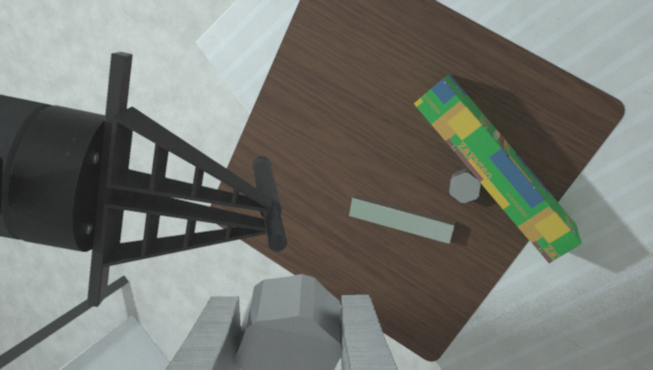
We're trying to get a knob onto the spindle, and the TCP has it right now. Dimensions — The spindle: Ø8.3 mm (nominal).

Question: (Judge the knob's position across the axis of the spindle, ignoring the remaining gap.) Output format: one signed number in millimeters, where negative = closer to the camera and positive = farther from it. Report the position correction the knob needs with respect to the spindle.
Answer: 2.5
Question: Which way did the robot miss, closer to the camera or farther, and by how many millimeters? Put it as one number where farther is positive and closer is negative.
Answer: -2.5 mm
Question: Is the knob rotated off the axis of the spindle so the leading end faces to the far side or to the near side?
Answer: Near side
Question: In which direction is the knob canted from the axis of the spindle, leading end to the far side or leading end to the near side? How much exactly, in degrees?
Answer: Near side, 8.0 degrees
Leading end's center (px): (292, 311)
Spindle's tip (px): (277, 243)
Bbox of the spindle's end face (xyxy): [269, 236, 285, 251]
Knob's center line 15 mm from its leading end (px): (289, 345)
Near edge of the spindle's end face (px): (276, 236)
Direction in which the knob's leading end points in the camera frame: [0.00, -0.48, 0.88]
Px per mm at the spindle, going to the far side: 2.1
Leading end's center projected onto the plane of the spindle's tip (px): (277, 238)
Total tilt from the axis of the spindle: 13.9 degrees
